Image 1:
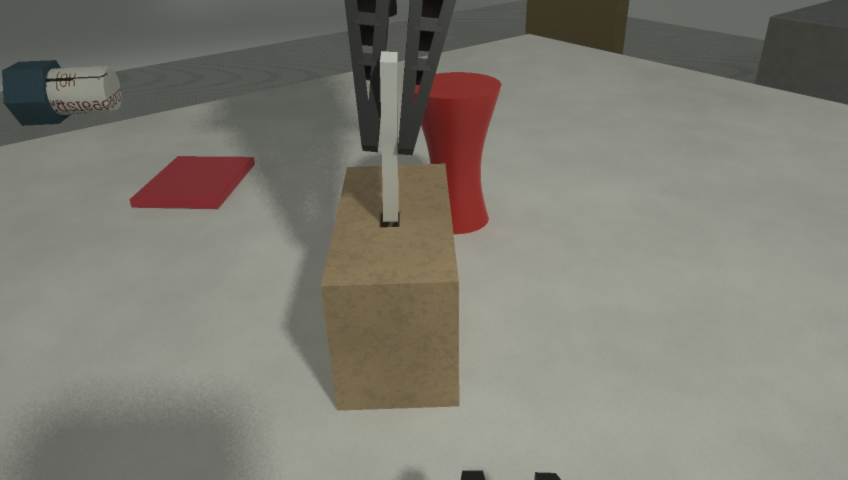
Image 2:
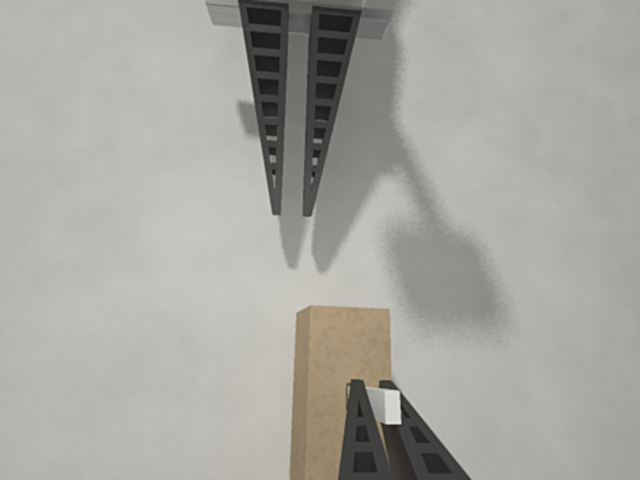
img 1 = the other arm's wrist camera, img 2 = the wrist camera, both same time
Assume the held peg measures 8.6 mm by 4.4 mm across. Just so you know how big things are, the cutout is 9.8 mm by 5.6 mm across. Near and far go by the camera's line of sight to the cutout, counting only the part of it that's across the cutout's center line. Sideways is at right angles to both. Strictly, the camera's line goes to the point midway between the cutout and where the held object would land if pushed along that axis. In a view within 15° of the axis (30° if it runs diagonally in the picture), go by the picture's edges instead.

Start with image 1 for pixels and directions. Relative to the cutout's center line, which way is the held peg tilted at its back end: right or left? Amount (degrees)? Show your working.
Tip at [390, 213]
30 mm back along its center line: [389, 120]
If it were straight, that would be at [384, 118]
The difference has a component of 4.6 px right
At about 3.61 px/mm, that's 4.6 / 3.61 = 1.3 mm
Its back end leans asin(1.3 / 30) = 2° that way, so its tip points left
=> right, 2°

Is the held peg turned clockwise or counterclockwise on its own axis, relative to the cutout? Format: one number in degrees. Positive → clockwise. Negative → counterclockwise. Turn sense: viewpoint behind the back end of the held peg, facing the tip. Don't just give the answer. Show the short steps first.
Across its tip, its midline runs from [383, 213] to [398, 213]
Matched to the cutout, that would run from [383, 213] to [398, 213]
So it's rolled about 0°
=> 0

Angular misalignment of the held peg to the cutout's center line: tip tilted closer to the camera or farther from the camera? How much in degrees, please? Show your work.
If it were straight, the held peg would be seen about 63° from end-on
It's seen about 59° from end-on
Its back end leans 63 - 59 = 4° closer to the camera, so its tip points farther from the camera
=> farther, 4°
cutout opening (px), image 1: [389, 218]
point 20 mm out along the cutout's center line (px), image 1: [385, 157]
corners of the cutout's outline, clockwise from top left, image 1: [380, 211], [398, 210], [398, 226], [379, 226]
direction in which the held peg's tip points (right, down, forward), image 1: [-0.02, 0.83, 0.56]
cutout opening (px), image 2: [353, 396]
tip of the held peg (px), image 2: [353, 397]
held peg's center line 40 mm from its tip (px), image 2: [384, 405]
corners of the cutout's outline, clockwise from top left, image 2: [347, 383], [360, 383], [360, 409], [346, 409]
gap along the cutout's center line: 1.6 mm
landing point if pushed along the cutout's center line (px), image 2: [352, 397]
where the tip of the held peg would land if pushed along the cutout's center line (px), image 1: [391, 218]

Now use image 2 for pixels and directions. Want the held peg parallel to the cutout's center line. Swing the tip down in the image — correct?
no
